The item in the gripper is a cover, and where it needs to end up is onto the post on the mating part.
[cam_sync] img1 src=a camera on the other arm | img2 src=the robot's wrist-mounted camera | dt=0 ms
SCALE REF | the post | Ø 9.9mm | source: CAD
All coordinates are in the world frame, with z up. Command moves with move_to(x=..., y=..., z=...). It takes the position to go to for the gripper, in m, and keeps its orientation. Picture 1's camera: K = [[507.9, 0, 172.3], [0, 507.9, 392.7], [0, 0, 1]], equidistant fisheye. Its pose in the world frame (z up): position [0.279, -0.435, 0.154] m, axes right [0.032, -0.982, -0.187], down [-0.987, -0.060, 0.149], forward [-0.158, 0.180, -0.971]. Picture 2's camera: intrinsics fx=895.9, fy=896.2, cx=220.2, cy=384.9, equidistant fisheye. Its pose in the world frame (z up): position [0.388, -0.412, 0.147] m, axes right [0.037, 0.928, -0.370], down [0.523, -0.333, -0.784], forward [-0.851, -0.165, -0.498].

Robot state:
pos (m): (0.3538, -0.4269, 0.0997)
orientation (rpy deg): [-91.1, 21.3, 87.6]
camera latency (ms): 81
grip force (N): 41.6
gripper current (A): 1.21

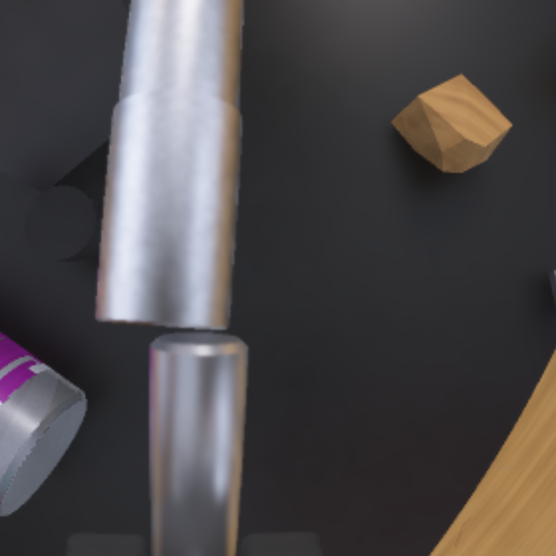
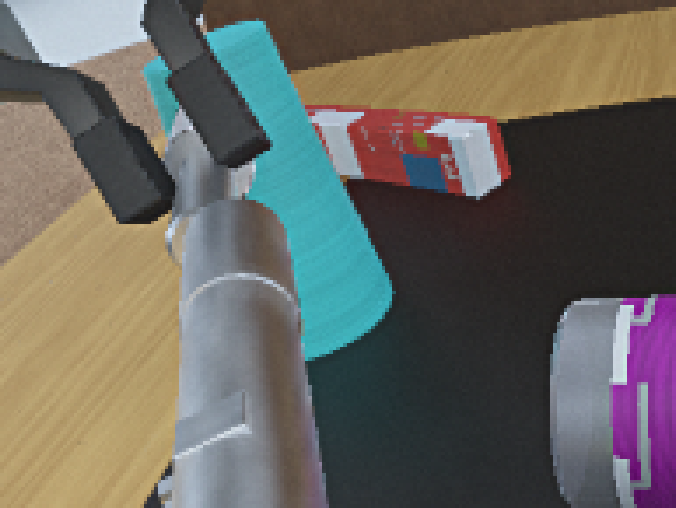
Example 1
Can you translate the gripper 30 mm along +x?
move_to(x=0.3838, y=-0.4269, z=0.0997)
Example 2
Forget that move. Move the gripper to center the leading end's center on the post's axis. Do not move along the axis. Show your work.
Now at (0.3538, -0.4269, 0.0997)
Move by (-0.0002, -0.0042, 0.0017)
x: 0.3538 - 0.0002 = 0.3536
y: -0.4269 - 0.0042 = -0.4311
z: 0.0997 + 0.0017 = 0.1014
Answer: move_to(x=0.3536, y=-0.4311, z=0.1014)
